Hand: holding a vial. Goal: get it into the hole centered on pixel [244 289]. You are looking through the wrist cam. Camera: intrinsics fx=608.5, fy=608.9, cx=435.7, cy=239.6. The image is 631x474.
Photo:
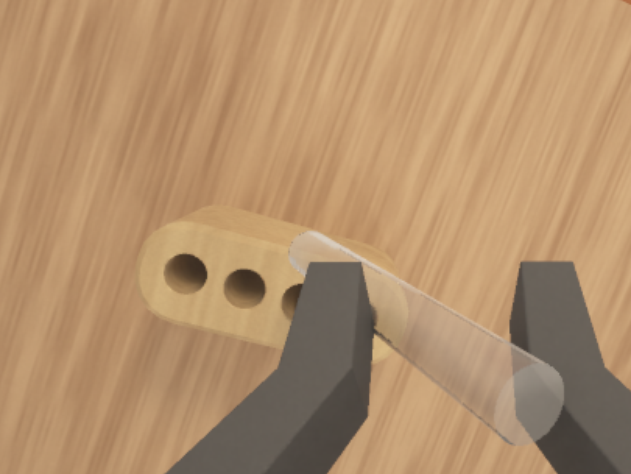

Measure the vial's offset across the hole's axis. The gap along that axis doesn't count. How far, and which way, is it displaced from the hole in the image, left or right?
17.3 mm right
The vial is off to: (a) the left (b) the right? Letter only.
b
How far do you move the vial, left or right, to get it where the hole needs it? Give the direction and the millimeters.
17.3 mm left
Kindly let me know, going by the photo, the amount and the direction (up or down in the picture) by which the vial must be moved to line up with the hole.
Down, 12.2 mm
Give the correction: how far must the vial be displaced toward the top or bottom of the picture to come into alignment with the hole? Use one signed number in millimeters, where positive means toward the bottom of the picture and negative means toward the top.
+12.2 mm
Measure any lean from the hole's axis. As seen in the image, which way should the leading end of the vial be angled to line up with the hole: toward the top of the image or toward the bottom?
bottom
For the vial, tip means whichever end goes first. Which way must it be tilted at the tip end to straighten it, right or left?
right
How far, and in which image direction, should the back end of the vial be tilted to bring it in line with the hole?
22° to the left
